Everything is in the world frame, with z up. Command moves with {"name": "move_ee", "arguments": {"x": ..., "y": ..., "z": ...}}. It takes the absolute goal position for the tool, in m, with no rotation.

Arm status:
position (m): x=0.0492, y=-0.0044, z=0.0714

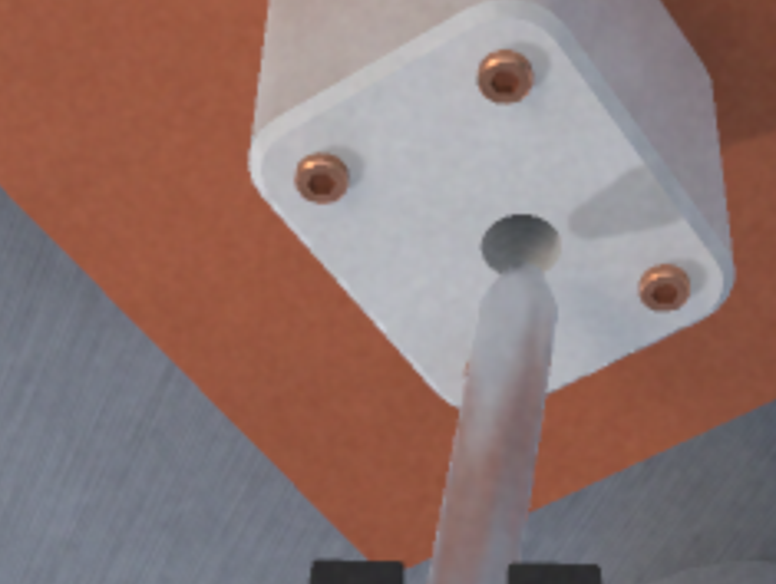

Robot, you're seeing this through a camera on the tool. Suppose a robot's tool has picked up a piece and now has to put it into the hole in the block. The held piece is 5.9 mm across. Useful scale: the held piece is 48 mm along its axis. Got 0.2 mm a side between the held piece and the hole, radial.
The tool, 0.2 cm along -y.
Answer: {"name": "move_ee", "arguments": {"x": 0.0492, "y": -0.0064, "z": 0.0714}}

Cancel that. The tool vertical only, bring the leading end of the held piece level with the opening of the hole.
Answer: {"name": "move_ee", "arguments": {"x": 0.0492, "y": -0.0044, "z": 0.0672}}
